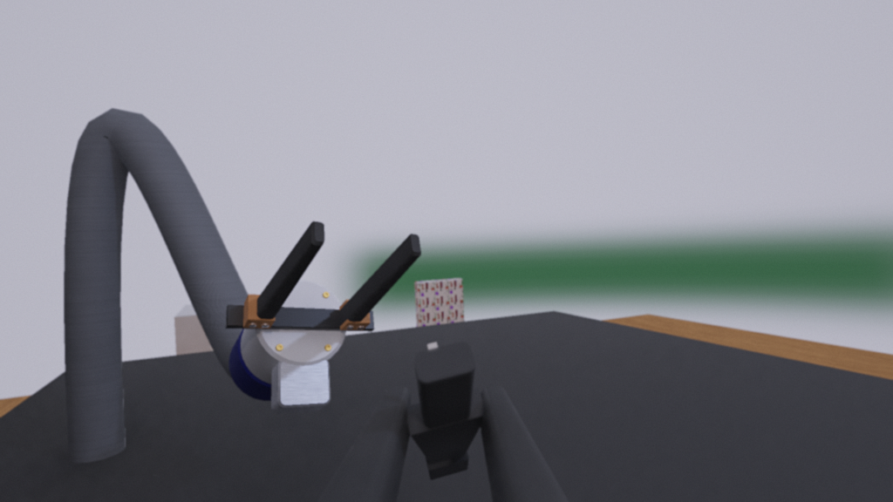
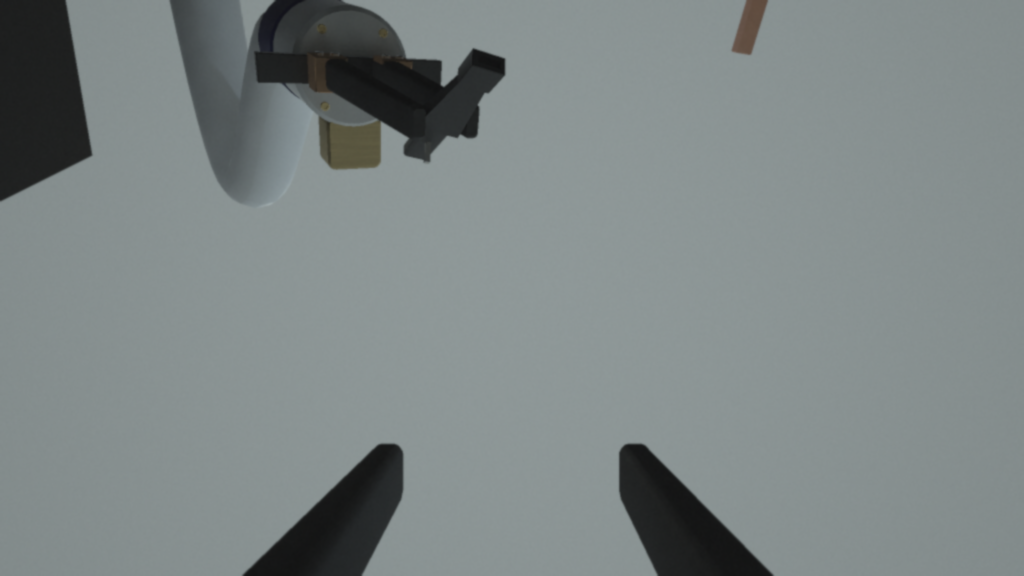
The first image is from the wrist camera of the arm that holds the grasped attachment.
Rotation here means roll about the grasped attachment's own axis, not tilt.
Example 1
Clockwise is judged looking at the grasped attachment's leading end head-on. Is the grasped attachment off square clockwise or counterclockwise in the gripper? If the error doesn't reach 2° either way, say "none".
Clockwise
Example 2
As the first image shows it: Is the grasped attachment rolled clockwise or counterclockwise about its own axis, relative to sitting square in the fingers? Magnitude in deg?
Counterclockwise, 15°
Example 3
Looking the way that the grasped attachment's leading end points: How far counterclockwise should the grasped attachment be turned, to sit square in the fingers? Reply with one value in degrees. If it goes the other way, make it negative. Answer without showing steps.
-15
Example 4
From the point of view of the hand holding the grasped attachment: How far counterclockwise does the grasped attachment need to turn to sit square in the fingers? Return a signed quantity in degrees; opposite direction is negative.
-15
